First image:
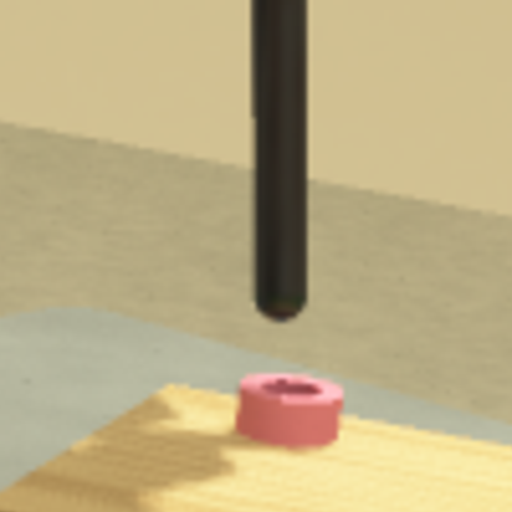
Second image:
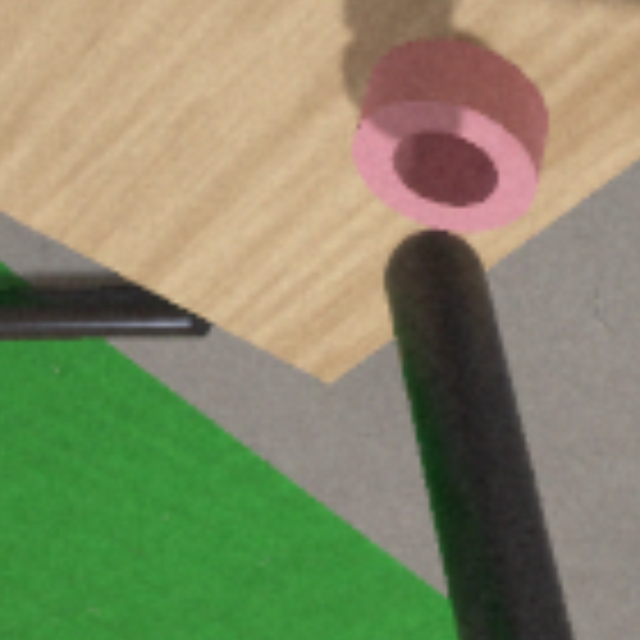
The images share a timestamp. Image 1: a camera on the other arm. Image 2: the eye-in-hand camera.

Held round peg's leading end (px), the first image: (281, 321)
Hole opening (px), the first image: (291, 388)
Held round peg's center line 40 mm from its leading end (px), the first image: (279, 45)
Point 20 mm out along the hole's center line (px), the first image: (307, 255)
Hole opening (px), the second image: (445, 169)
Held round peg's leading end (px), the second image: (426, 241)
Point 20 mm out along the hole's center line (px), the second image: (401, 361)
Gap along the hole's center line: 10.1 mm
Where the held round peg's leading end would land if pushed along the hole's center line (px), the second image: (448, 147)
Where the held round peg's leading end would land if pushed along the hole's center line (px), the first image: (273, 387)
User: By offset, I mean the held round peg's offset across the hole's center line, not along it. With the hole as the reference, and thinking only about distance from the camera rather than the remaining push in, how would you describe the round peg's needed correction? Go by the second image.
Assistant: Further from the camera
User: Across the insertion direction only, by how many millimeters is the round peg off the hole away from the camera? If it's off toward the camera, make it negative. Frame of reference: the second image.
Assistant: -2.8 mm
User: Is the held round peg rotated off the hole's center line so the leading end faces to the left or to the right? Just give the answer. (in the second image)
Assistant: Left
